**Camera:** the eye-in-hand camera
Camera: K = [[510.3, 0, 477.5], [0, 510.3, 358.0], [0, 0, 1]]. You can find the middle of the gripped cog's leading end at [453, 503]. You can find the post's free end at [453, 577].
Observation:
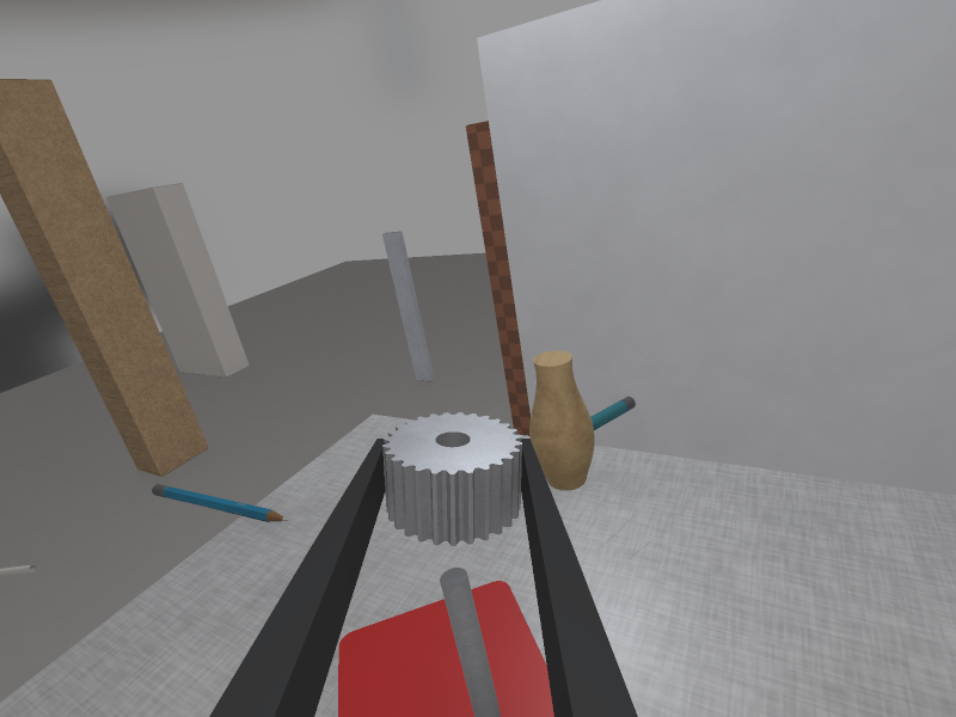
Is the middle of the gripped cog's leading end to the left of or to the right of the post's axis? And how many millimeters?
5.6 mm right

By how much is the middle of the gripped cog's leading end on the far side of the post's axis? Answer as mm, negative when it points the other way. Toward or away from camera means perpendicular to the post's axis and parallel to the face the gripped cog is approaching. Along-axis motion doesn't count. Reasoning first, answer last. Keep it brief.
Leading end at [453, 503], post at [453, 577]
Gap along the axis ≈ 21.3 mm
Pushed straight on, it lands at [466, 557]
Its miss has a component of 15.0 px further from the camera
Scale that way ≈ 2.0 px/mm
Offset = 15.0 / 2.0 = 7.5 mm
Answer: 7.5
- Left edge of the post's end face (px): [440, 581]
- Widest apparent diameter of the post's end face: 28 px
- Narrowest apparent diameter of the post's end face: 19 px
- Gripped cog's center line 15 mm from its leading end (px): [453, 461]
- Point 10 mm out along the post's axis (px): [447, 551]
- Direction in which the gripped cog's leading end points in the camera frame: [0.00, 0.96, 0.29]
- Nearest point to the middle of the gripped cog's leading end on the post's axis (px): [439, 521]
